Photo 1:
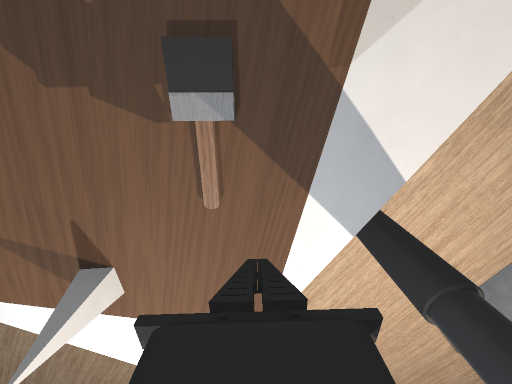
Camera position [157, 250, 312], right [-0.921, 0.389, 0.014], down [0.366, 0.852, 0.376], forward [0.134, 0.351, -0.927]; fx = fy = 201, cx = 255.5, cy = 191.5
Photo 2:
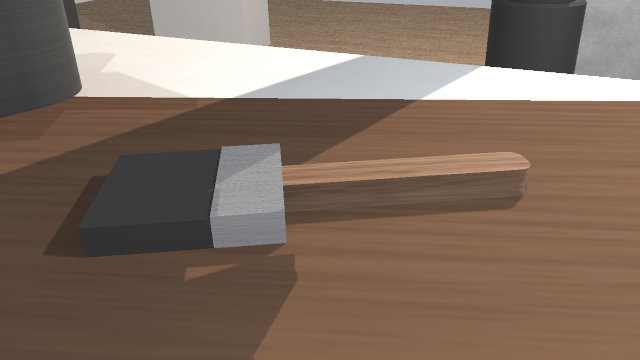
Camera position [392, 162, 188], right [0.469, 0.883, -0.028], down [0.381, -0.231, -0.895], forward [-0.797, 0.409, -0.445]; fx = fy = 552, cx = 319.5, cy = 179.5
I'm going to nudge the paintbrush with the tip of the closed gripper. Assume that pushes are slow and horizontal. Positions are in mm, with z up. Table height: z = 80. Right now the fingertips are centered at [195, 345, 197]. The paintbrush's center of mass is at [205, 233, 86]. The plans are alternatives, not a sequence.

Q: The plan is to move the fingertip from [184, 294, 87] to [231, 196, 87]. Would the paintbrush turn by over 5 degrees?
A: Yes

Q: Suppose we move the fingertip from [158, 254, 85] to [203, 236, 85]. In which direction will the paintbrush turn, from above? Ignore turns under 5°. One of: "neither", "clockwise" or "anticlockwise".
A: neither

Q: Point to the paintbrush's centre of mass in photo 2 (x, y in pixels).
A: [267, 189]

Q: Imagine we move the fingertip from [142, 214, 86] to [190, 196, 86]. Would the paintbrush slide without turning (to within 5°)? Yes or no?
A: No

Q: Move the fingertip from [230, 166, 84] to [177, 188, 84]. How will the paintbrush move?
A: It slides, and turns clockwise by about 25° (seen from above).

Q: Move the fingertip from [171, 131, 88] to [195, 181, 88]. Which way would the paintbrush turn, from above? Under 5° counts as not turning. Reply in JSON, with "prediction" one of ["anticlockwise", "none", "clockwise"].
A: {"prediction": "none"}

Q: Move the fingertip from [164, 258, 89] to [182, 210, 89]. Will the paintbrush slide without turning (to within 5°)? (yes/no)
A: no

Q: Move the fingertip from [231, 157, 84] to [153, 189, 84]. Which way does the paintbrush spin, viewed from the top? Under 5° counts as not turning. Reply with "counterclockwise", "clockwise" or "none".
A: clockwise

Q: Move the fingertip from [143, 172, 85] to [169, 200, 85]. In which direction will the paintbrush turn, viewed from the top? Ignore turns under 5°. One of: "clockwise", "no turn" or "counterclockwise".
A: no turn

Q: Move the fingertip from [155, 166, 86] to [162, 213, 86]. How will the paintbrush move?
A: It slides, and turns clockwise by about 10° (seen from above).

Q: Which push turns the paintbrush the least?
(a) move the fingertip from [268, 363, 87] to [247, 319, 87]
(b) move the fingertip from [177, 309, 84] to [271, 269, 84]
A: (a)

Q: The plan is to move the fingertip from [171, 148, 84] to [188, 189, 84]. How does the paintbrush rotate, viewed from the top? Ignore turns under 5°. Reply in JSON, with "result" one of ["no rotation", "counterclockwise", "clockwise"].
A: {"result": "no rotation"}
